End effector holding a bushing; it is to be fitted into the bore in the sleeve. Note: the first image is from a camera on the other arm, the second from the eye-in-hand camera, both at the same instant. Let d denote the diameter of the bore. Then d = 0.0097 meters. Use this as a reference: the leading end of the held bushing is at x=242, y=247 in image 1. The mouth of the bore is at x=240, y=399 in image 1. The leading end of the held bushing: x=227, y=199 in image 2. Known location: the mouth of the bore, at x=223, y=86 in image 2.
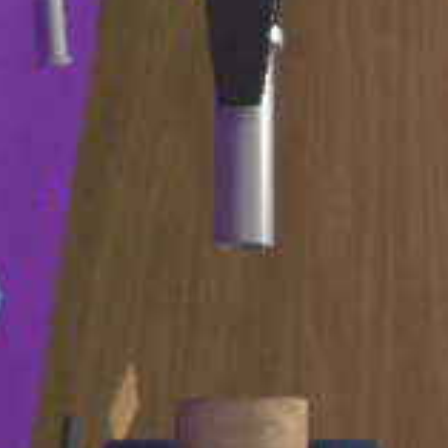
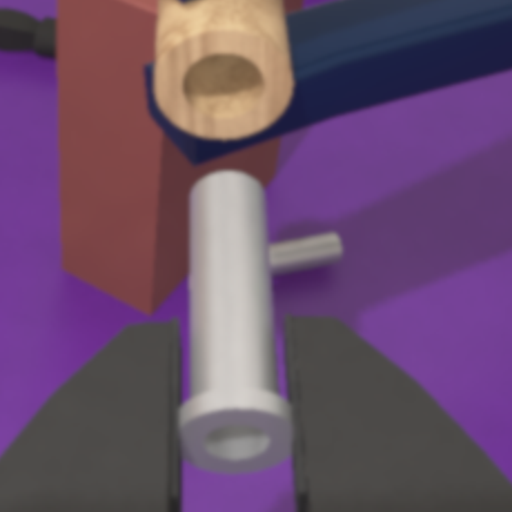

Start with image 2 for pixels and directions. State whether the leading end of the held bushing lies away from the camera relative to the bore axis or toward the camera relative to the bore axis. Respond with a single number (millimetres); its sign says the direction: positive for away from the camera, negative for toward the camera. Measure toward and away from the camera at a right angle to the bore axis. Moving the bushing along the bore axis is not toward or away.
0
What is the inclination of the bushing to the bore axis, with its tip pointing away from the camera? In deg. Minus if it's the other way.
0.0
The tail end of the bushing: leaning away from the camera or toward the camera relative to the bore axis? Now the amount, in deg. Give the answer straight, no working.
0.0°
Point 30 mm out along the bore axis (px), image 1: x=242, y=163
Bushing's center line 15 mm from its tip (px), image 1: x=242, y=134
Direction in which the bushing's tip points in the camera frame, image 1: [0.00, 0.96, -0.30]
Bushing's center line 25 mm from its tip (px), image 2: x=234, y=401
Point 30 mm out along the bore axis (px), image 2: x=230, y=280
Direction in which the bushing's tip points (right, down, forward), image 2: [-0.02, -0.71, 0.70]
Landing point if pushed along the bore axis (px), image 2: x=223, y=86
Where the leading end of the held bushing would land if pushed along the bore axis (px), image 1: x=240, y=399
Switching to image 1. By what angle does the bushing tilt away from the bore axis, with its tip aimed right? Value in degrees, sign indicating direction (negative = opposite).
0.0
